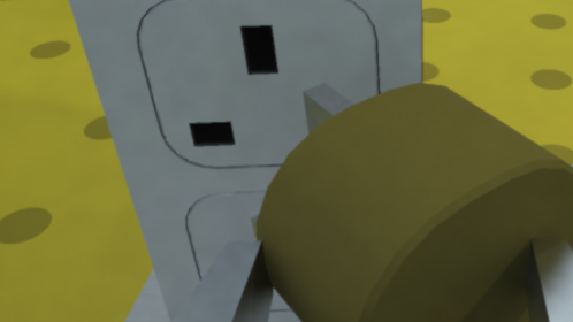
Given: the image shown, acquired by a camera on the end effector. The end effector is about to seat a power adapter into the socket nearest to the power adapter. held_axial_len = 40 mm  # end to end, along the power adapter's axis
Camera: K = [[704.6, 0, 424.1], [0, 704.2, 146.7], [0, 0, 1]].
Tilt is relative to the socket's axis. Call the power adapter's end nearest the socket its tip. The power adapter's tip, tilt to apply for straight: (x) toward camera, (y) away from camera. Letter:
x

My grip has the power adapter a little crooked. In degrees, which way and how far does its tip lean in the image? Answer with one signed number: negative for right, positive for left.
33°

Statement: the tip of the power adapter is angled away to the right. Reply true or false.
false

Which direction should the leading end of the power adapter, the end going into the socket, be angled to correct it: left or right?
right

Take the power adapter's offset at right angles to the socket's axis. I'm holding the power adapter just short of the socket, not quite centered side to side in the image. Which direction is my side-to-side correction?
Leftward.

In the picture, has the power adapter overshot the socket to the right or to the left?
It has overshot to the right.

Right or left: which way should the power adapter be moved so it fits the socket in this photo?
left
